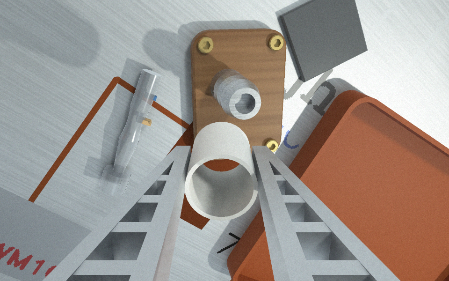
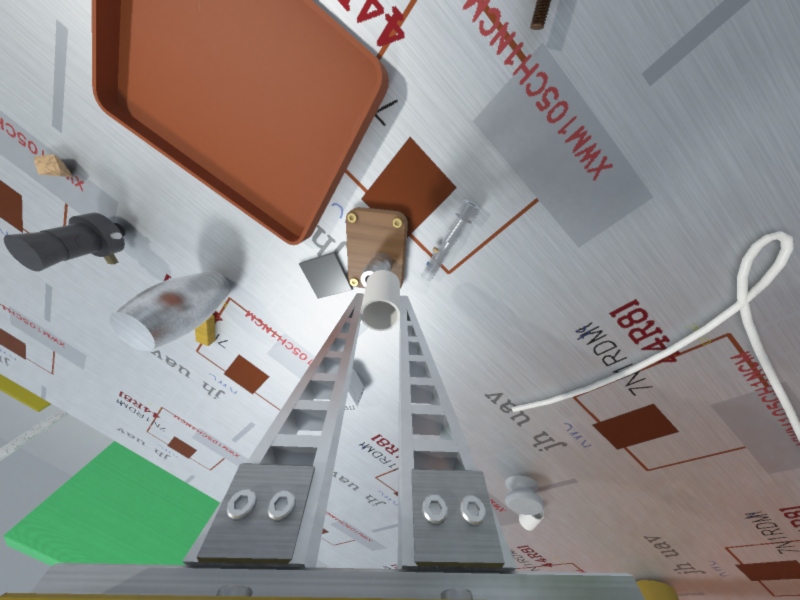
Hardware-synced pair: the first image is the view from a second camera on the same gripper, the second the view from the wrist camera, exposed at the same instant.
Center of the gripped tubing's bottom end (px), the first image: (221,148)
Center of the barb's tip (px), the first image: (245,103)
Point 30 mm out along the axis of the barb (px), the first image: (272,131)
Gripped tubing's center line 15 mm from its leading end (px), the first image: (221,167)
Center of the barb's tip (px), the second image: (370,280)
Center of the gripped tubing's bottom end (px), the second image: (383,284)
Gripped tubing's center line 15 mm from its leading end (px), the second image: (381,300)
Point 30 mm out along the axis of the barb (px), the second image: (353,304)
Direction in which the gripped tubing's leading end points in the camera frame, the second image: [0.00, -0.55, 0.84]
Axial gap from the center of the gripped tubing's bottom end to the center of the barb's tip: 19.2 mm
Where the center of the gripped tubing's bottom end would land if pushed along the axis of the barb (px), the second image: (391,270)
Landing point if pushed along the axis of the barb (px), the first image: (210,129)
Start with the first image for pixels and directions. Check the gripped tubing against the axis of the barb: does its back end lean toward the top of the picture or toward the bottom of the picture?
Up
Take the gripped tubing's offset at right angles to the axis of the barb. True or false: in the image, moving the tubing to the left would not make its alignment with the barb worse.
False
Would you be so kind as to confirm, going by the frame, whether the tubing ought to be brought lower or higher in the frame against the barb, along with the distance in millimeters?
Higher, 8.8 mm
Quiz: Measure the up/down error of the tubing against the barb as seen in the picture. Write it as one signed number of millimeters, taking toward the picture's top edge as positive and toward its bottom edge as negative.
-8.8 mm
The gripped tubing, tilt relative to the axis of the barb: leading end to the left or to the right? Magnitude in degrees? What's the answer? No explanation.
Right, 12°
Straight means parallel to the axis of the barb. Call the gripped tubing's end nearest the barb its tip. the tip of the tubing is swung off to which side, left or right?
right
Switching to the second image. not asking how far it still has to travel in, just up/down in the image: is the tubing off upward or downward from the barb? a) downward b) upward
b
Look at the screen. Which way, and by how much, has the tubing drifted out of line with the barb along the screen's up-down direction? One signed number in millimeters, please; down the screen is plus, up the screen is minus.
-7.9 mm
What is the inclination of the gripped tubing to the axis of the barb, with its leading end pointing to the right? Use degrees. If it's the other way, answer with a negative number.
-12
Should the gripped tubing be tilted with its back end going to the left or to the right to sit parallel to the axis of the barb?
Left
